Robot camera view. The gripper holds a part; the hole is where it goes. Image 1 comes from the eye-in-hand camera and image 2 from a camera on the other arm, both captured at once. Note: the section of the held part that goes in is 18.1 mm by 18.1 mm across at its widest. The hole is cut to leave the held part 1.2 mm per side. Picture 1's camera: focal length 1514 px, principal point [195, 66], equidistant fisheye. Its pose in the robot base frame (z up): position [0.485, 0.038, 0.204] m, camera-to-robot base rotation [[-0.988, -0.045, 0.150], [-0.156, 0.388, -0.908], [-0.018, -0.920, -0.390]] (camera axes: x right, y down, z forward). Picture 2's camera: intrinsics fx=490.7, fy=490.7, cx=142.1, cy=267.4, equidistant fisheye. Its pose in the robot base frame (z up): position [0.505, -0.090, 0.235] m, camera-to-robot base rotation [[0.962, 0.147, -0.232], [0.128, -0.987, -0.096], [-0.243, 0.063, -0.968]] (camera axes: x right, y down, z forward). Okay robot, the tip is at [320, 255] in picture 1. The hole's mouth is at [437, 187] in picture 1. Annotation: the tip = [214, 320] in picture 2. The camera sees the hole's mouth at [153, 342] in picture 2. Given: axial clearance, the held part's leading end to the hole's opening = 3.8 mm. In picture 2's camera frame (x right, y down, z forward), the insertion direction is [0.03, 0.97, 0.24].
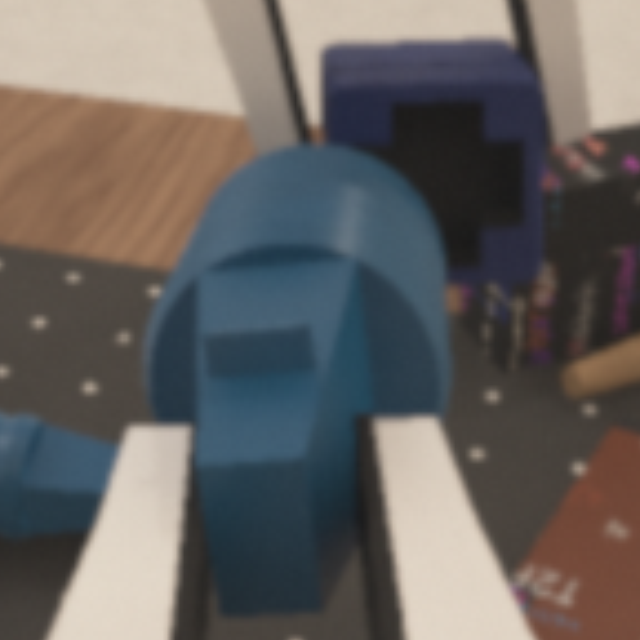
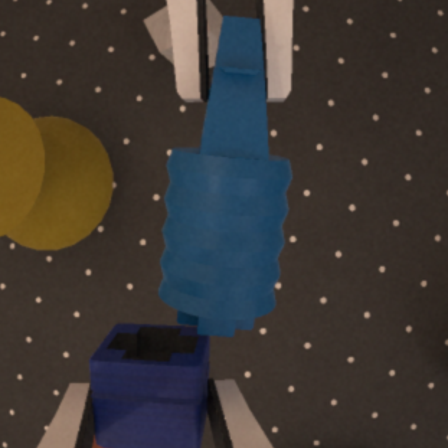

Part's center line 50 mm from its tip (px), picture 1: [283, 432]
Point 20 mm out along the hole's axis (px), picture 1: [458, 245]
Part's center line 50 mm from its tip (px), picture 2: [234, 108]
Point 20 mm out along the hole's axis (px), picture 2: [151, 260]
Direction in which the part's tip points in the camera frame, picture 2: [-0.05, 0.95, 0.31]
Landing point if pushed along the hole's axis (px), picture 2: [214, 335]
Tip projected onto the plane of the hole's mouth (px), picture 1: [318, 244]
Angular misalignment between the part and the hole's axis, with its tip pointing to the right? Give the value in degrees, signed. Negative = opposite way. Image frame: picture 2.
-5.0
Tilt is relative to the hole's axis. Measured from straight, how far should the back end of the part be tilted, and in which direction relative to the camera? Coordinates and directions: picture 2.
3.8°, away from the camera
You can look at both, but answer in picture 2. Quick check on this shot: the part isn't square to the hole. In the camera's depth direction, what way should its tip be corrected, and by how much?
Toward the camera, 3.8°
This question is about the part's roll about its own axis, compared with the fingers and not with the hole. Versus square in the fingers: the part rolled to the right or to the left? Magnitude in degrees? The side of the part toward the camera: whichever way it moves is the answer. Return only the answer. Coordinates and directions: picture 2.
Right, 5.4°
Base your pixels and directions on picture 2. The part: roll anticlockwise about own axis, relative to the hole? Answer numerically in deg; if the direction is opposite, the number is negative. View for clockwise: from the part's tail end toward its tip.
5.6
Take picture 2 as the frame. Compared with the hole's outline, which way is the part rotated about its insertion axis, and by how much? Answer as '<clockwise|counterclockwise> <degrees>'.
counterclockwise 5.6
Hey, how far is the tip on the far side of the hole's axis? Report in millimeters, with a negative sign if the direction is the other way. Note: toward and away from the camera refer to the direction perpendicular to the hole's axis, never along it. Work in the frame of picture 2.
4.6
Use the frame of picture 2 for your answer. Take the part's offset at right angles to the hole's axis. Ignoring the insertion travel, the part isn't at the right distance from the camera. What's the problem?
It's too far from the camera.
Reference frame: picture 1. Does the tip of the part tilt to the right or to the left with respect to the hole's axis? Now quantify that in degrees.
Right, 4.7°
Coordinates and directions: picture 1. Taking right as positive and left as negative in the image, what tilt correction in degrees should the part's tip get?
-4.7°
